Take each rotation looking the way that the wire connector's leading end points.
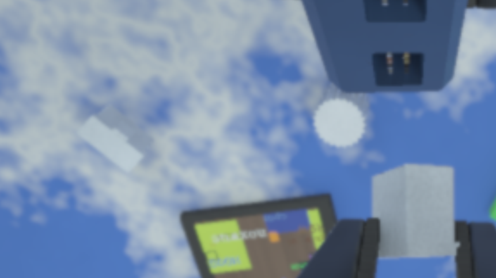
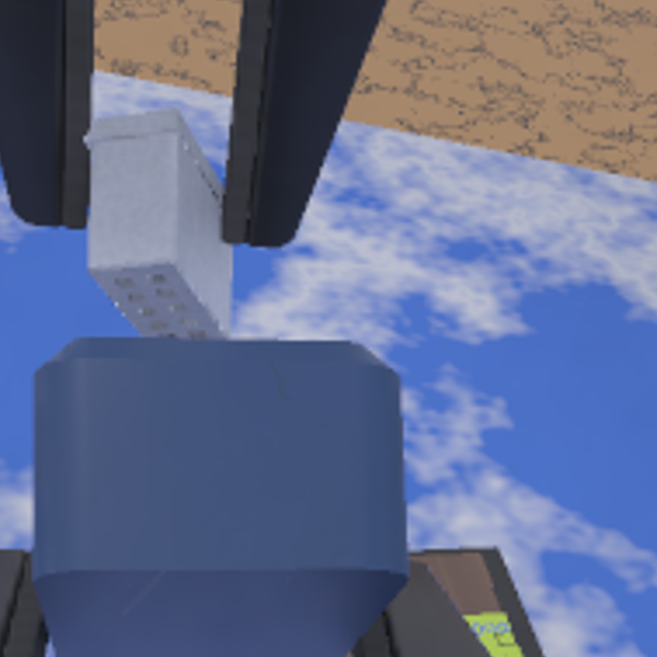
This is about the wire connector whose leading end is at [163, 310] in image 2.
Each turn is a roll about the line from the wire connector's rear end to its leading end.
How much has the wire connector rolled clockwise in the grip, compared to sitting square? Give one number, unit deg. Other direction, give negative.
22
